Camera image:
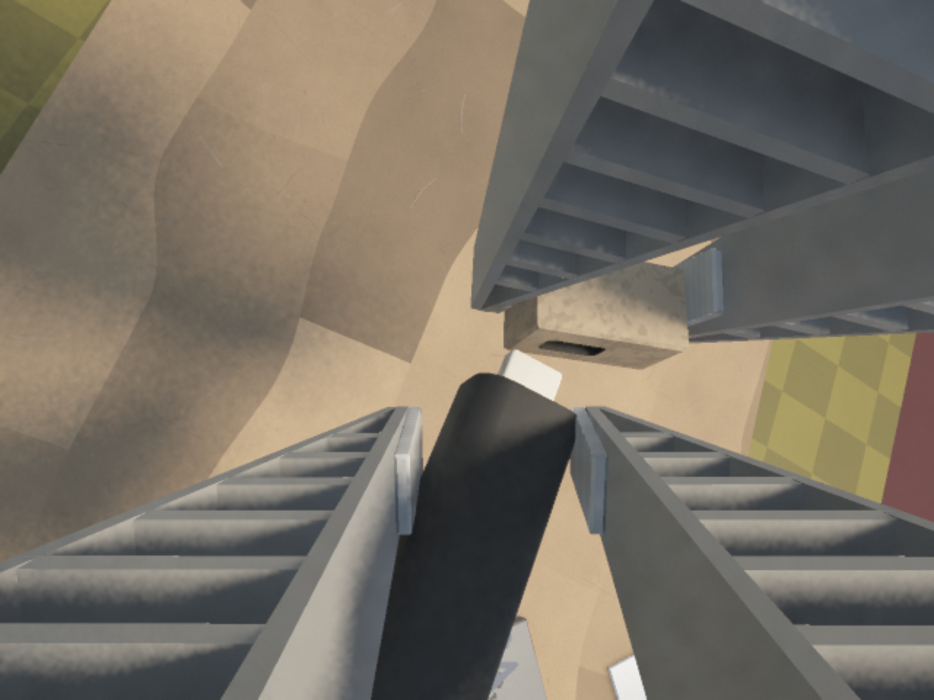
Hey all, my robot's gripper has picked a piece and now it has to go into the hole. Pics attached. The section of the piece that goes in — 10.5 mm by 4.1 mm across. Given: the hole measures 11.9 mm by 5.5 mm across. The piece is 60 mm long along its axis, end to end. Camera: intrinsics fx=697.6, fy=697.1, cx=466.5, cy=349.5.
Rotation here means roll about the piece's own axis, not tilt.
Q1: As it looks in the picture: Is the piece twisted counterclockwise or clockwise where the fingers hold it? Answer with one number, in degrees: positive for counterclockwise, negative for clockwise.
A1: -22
